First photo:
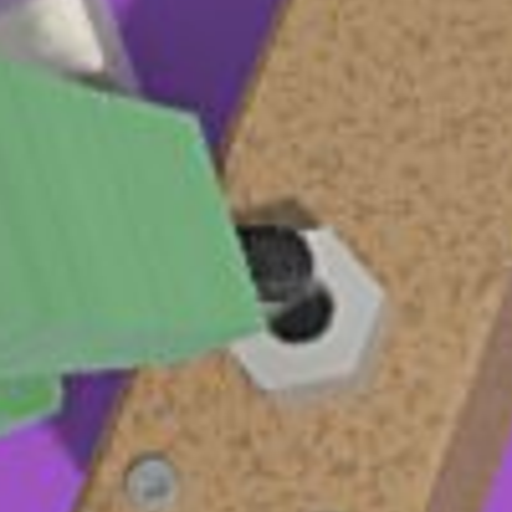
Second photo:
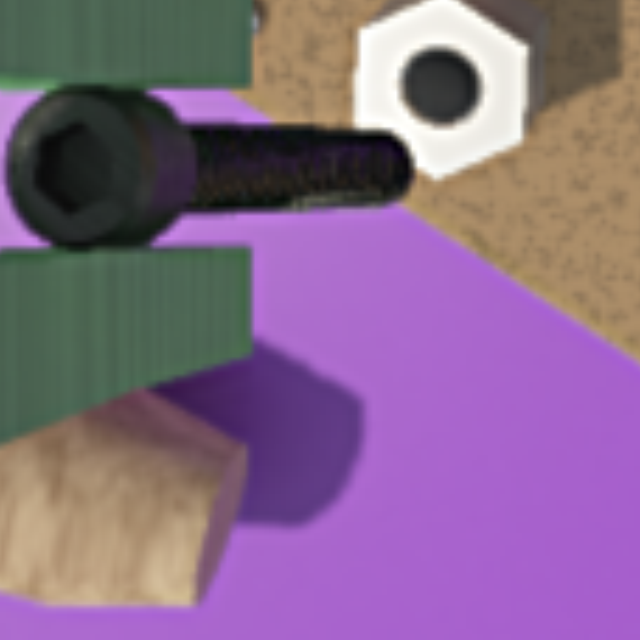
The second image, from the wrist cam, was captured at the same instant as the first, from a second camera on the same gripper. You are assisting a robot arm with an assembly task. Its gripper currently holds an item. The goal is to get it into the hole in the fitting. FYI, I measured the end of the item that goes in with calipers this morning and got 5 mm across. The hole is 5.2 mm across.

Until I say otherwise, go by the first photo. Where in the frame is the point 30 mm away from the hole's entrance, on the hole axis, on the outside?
x=236, y=192
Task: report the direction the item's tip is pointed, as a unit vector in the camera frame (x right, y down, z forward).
[0.22, 0.03, 0.97]
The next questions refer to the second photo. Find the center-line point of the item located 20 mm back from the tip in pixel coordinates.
x=235, y=168
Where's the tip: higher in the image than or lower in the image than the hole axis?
Lower
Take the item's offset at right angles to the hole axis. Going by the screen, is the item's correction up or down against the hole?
The correction is up on the screen.
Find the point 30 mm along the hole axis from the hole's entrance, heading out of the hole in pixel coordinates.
x=330, y=245
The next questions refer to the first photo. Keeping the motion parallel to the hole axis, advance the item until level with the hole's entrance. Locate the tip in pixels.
x=307, y=315
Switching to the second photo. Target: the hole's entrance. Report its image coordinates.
x=440, y=86
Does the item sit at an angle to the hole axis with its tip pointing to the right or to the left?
Right
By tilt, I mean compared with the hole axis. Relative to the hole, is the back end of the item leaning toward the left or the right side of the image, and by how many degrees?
Toward the left side, 9.0 degrees
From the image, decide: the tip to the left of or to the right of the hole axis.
Left
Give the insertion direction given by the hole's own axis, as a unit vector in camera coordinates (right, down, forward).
[0.07, -0.29, 0.96]
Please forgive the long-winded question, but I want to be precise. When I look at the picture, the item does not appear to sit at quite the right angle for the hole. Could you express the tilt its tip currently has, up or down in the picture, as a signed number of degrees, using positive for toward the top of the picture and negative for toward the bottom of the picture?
-18.1°
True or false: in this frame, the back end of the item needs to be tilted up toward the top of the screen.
False
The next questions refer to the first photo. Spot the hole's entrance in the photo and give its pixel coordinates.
x=296, y=308
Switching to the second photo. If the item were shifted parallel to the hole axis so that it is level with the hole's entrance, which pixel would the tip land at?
x=430, y=96
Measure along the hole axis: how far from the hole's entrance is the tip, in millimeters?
14.9 mm
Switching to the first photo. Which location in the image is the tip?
x=281, y=264
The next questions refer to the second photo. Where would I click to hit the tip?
x=379, y=168
